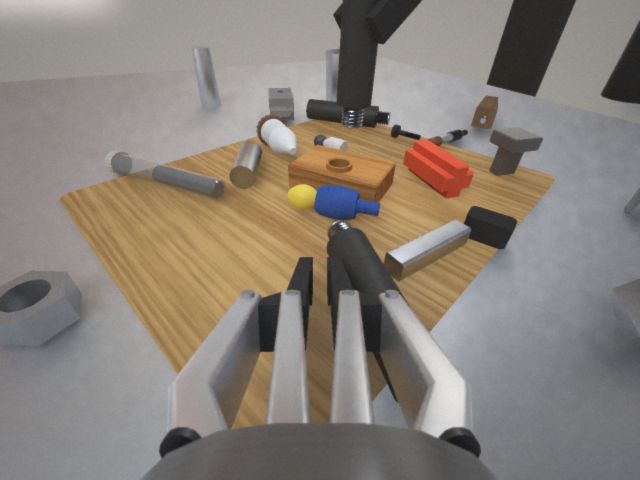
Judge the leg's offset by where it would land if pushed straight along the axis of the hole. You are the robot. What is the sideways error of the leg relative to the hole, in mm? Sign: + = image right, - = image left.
+7.4 mm
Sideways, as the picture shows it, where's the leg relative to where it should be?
Too far right
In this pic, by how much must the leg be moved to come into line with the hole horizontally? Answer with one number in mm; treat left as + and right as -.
+7.4 mm
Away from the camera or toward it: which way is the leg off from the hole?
away
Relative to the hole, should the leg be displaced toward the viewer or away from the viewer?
Toward the viewer
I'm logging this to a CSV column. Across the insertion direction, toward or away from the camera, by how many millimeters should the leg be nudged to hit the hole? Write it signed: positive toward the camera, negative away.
6.6
